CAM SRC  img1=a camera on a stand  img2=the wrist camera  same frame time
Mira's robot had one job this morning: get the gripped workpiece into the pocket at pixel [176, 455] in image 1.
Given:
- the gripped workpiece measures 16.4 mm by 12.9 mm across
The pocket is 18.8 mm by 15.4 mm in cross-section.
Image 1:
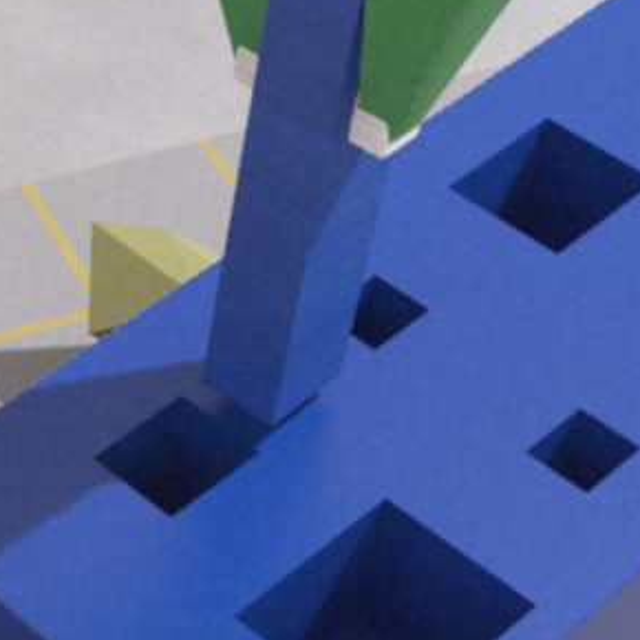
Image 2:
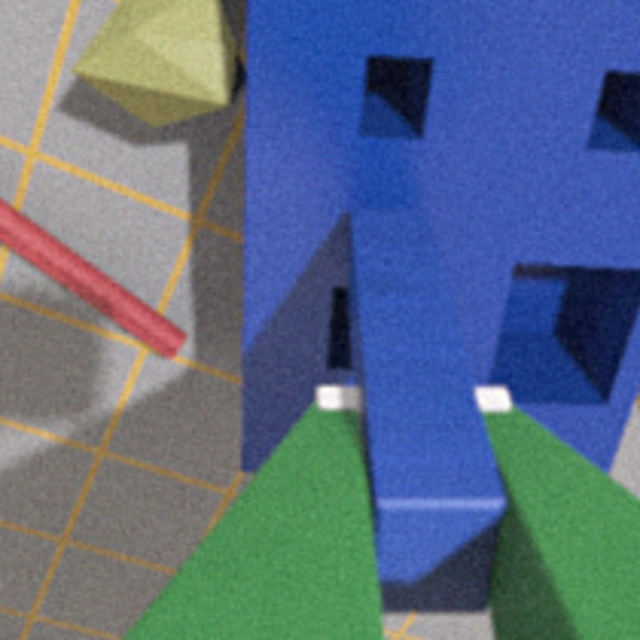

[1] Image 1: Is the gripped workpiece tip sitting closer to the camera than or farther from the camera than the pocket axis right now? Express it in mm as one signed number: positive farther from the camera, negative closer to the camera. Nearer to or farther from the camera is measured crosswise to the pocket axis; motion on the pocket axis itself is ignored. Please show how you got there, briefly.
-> Image 1: tip at x=270, y=380, pocket at x=176, y=455
Image 2: tip at x=386, y=252, pocket at x=368, y=330
Let g be the gap along the axis, d the offset away from image 1's camera, and s the offset to the right in image 1
s ≈ 11.5 mm
In image 1 it looks 12.7 mm out along the axis: 0.68 g + 0.73 d - 0.02 s = 12.7
In image 2 it looks -13.2 mm out along the axis: 0.54 g - 0.77 d - 0.33 s = -13.2
Solving: g = 3.4 mm, d = 14.6 mm
Answer: 14.6
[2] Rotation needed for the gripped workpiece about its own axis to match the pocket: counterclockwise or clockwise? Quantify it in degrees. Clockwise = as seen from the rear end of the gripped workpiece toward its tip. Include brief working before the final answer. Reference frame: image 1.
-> Across its tip, its midline runs from x=238, y=361 to x=303, y=400
Matched to the pocket, that would run from x=240, y=360 to x=301, y=401
So it's rolled about 3° counterclockwise
Answer: Clockwise, 3°
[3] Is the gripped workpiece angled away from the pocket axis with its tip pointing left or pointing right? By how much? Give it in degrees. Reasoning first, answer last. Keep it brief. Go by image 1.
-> Tip at x=270, y=380
50 mm back along its center line: x=328, y=95
If it were straight, that would be at x=322, y=110
The difference has a component of 4.3 px right
At about 7.84 px/mm, that's 4.3 / 7.84 = 0.5 mm
Its rear end leans asin(0.5 / 50) = 1° that way, so its tip points left
Answer: Left, 1°
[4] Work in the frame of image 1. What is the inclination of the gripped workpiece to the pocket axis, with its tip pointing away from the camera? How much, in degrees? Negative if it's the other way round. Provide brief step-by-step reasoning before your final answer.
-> Tip at x=270, y=380
50 mm back along its center line: x=328, y=95
If it were straight, that would be at x=322, y=110
The difference has a component of 16.0 px farther from the camera
At about 4.82 px/mm, that's 16.0 / 4.82 = 3.3 mm
Its rear end leans asin(3.3 / 50) = 4° that way, so its tip points closer to the camera
Answer: -4
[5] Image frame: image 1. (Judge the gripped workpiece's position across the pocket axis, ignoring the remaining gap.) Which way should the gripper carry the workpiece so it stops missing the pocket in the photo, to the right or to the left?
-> It should carry it to the left.
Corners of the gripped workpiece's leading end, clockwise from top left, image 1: x=206, y=385, x=270, y=337, x=334, y=376, x=270, y=425
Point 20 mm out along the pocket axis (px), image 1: x=191, y=356
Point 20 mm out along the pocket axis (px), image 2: x=377, y=392
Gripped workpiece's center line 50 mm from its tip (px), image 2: x=411, y=411
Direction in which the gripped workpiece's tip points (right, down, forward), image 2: [-0.02, -0.57, 0.82]
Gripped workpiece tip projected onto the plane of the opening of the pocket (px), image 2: x=384, y=243
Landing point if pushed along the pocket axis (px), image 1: x=267, y=396
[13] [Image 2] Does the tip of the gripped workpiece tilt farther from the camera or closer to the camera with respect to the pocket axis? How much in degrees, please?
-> Farther, 4°
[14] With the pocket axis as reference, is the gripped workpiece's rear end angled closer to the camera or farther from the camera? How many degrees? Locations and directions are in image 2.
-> Closer, 4°
